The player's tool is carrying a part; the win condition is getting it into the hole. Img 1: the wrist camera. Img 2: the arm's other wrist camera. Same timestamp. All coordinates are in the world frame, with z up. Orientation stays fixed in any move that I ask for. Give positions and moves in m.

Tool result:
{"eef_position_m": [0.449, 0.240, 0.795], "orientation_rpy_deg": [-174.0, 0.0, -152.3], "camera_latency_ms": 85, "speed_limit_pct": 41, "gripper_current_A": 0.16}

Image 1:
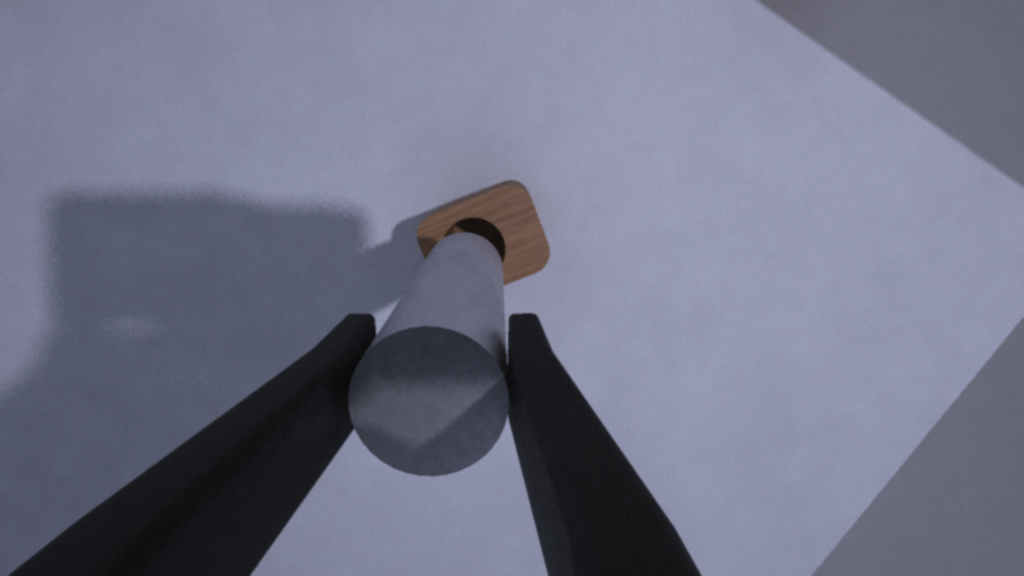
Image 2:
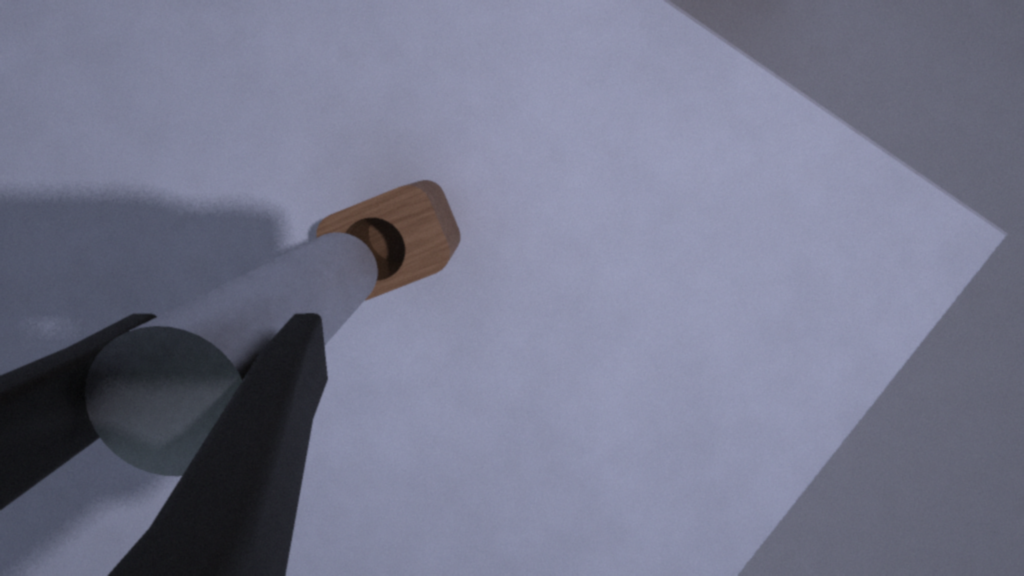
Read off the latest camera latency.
85 ms
